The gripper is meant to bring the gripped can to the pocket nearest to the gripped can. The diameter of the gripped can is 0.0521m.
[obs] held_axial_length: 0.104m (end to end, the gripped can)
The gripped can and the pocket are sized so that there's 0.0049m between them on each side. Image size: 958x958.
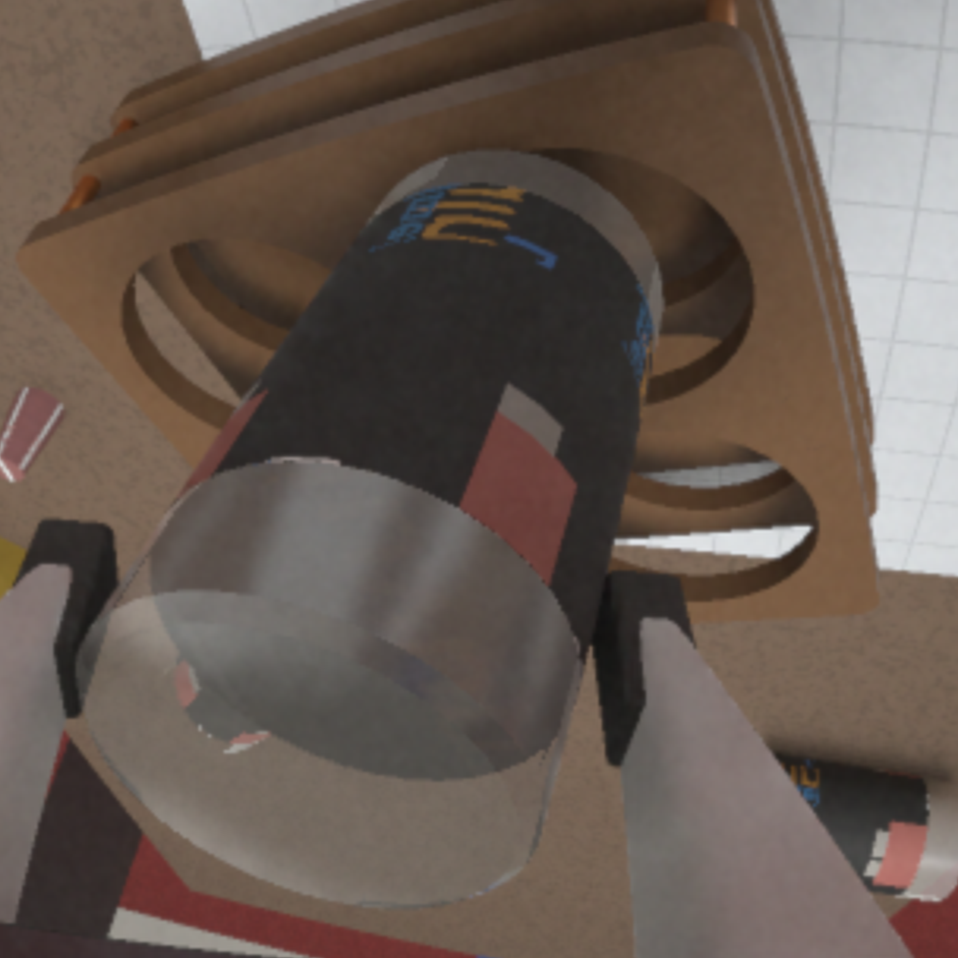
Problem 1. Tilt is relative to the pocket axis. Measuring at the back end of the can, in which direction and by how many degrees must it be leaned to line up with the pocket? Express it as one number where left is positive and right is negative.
-5°
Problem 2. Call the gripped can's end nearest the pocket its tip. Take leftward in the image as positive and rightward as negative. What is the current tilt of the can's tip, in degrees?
-5°
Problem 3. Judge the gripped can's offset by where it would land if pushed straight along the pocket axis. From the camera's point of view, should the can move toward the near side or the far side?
Toward the far side.
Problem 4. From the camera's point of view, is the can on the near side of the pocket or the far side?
The near side.
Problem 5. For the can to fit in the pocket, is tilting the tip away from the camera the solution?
No
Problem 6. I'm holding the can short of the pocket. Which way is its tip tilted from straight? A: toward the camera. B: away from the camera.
B
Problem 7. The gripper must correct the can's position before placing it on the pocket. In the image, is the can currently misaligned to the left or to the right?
To the left
